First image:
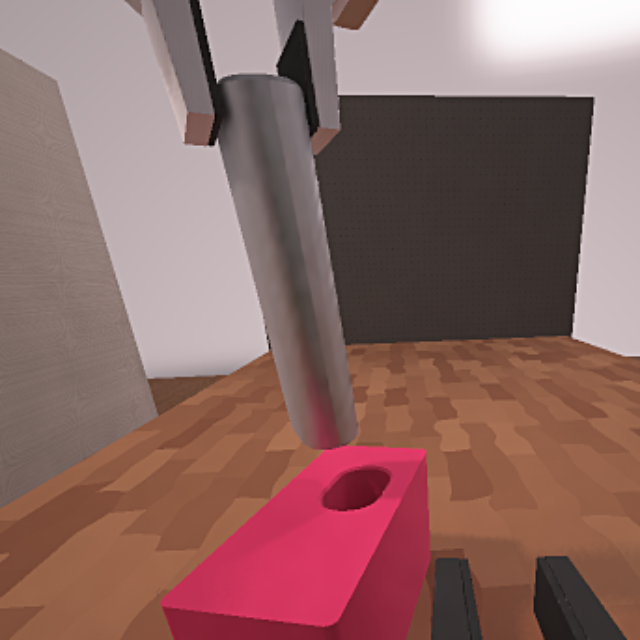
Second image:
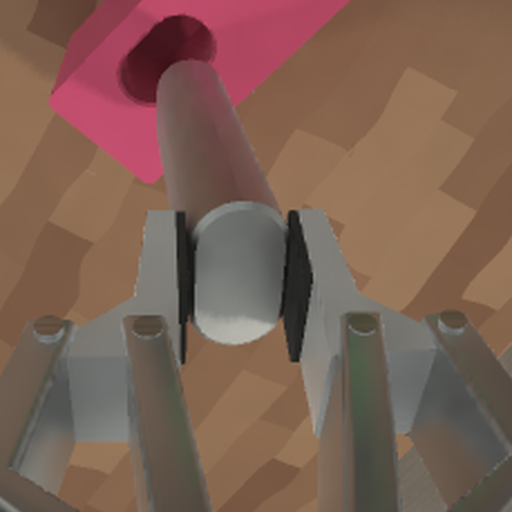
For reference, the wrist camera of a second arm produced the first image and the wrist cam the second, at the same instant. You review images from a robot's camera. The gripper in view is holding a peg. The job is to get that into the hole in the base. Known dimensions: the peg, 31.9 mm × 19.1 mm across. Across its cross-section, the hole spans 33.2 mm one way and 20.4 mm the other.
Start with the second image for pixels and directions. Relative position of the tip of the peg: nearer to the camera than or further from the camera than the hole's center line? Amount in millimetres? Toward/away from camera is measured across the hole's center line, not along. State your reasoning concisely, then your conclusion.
The second image: tip at [189, 111], hole at [166, 61]
The first image: tip at [324, 430], hole at [357, 485]
Let g be the gap along the axis, d the offset away from the second image's camera, and s the offset to the right in the second image
s ≈ 7.0 mm
In the second image it looks 14.1 mm out along the axis: 0.38 g + 0.93 d - 0.03 s = 14.1
In the first image it looks 20.8 mm out along the axis: 0.89 g + 0.43 d - 0.15 s = 20.8
Solving: g = 21.3 mm, d = 6.7 mm
Final answer: 6.7 mm further

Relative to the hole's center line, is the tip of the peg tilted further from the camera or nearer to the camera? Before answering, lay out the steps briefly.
If it were straight, the peg would be seen about 26° from end-on
It's seen about 21° from end-on
Its rear end leans 26 - 21 = 5° nearer to the camera, so its tip points further from the camera
Final answer: further

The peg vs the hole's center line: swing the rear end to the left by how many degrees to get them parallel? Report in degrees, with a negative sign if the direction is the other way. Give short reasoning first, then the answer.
Tip at [189, 111]
50 mm back along its center line: [211, 184]
If it were straight, that would be at [191, 203]
The difference has a component of 19.4 px to the right
At about 4.27 px/mm, that's 19.4 / 4.27 = 4.5 mm
Its rear end leans asin(4.5 / 50) = 5° that way, so its tip points to the left
Final answer: 5

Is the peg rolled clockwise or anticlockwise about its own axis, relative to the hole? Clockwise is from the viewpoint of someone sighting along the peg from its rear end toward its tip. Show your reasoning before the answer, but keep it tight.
Across its tip, its midline runs from [160, 111] to [217, 110]
Matched to the hole, that would run from [168, 93] to [210, 128]
So it's rolled about 42° anticlockwise
Final answer: anticlockwise
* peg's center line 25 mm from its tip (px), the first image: [310, 361]
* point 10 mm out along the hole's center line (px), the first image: [354, 461]
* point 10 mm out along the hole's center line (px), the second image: [165, 73]
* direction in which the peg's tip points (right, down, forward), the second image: [-0.06, -0.40, 0.91]
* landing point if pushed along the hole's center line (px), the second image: [188, 81]
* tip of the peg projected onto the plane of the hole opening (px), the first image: [332, 483]

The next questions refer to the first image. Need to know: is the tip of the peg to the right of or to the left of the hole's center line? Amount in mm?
8.7 mm left

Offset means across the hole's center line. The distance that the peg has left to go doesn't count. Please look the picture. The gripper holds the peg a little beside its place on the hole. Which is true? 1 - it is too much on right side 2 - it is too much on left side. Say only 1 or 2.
2
